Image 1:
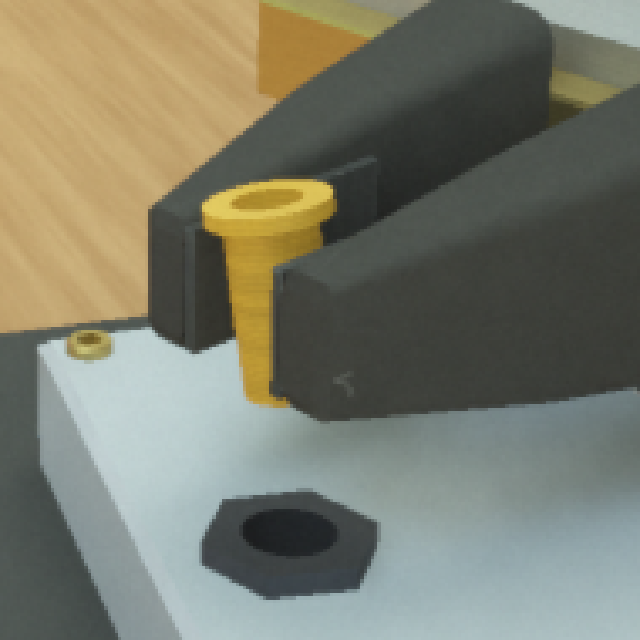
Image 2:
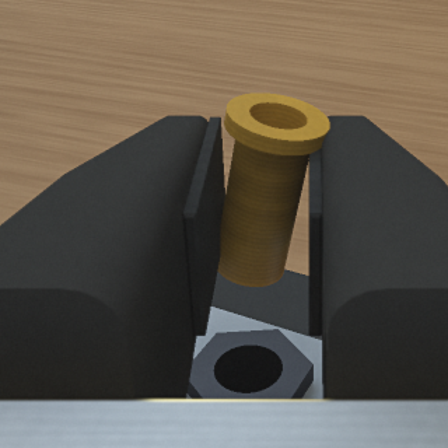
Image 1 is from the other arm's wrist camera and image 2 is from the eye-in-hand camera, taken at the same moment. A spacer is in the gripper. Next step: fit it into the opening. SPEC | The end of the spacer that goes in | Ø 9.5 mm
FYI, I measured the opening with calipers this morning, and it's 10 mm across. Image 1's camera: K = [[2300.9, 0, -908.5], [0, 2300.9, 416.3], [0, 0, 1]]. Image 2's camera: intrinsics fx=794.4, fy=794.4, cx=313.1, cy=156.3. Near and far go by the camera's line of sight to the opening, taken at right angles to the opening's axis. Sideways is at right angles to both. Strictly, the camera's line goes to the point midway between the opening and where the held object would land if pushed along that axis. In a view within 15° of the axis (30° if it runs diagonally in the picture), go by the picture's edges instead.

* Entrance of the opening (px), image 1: [289, 532]
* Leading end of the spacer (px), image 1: [290, 390]
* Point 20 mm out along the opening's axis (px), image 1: [295, 381]
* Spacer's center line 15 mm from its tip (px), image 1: [275, 264]
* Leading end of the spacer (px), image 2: [249, 264]
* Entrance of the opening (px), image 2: [248, 368]
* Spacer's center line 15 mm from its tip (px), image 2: [268, 168]
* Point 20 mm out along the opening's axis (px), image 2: [242, 254]
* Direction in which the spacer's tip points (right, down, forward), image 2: [-0.19, 0.87, 0.45]
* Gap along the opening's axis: 18.5 mm
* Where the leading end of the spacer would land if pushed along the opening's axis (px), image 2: [254, 369]
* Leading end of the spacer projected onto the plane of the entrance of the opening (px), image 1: [285, 528]
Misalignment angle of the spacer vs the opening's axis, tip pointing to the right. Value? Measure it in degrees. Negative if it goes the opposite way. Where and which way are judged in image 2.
-11
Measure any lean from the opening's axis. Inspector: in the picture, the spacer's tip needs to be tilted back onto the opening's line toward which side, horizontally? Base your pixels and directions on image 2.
Right
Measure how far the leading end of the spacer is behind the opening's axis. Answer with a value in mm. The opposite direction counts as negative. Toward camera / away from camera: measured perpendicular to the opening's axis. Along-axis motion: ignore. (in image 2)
-0.3
